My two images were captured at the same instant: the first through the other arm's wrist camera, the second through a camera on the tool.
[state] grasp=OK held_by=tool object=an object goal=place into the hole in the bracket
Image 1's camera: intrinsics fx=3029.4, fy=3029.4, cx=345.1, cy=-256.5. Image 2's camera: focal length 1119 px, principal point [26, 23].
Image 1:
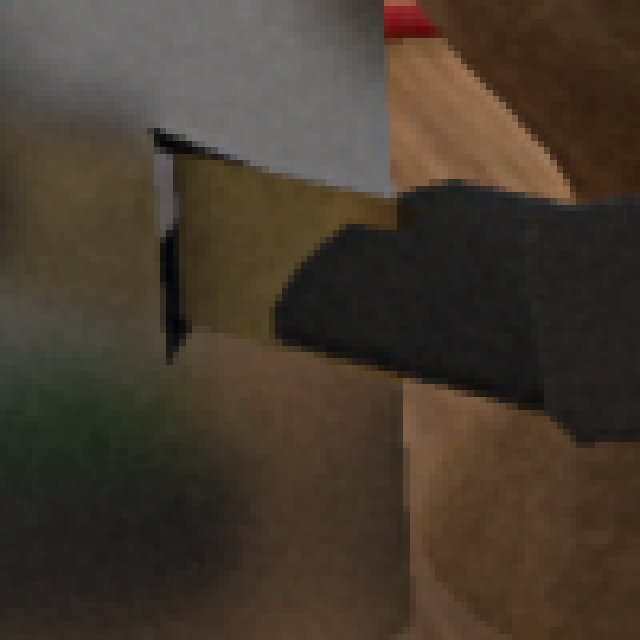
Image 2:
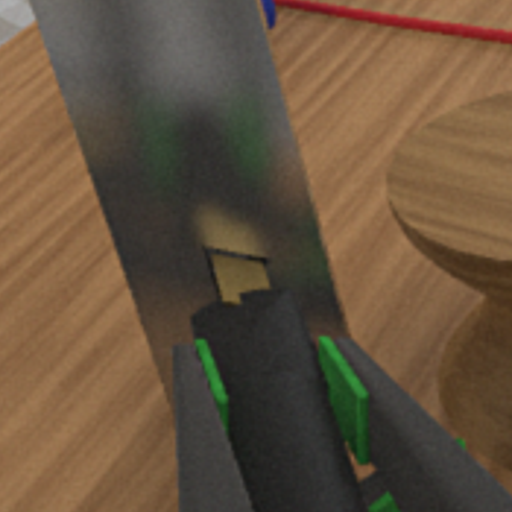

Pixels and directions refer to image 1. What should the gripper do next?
It's lined up and straight, so guide it straight in.

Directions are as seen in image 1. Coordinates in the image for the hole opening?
[205, 224]

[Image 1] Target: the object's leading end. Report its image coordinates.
[208, 220]

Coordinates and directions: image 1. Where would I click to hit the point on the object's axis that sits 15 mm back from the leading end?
[440, 275]

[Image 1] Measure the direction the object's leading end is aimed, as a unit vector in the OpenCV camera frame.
[-0.80, -0.09, 0.59]

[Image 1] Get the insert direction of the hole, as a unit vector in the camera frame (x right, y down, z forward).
[-0.80, -0.08, 0.59]

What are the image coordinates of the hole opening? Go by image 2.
[232, 270]

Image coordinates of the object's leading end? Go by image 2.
[232, 269]

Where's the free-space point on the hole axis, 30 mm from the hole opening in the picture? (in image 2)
[262, 378]

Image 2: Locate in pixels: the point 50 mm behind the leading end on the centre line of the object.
[289, 474]

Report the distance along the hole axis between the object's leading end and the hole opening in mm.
0.2 mm

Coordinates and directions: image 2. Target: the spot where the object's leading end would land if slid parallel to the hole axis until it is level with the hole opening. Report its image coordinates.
[231, 269]

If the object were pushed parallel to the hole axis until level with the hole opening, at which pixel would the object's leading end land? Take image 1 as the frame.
[205, 219]
